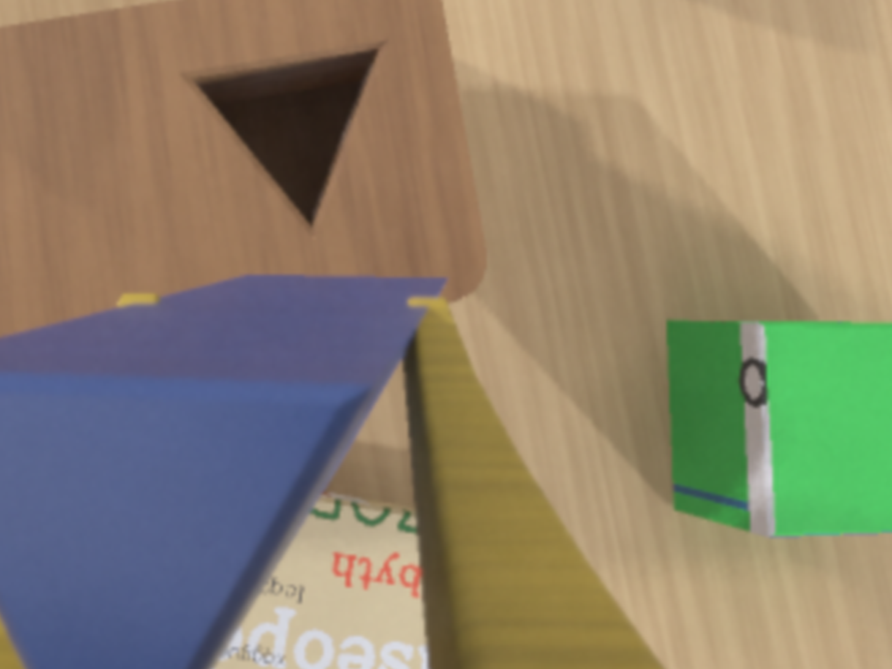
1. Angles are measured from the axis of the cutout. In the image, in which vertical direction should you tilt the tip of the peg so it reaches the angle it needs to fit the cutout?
Down
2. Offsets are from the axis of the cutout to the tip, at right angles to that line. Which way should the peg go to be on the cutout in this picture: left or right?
left
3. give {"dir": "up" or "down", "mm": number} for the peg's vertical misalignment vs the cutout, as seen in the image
{"dir": "down", "mm": 21.4}
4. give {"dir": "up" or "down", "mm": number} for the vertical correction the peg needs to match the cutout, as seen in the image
{"dir": "up", "mm": 21.4}
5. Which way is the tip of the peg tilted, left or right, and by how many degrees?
Right, 10 degrees
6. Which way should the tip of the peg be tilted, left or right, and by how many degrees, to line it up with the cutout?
Left, 10 degrees
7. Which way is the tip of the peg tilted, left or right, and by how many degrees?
Right, 10 degrees
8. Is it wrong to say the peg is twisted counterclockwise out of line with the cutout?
Yes
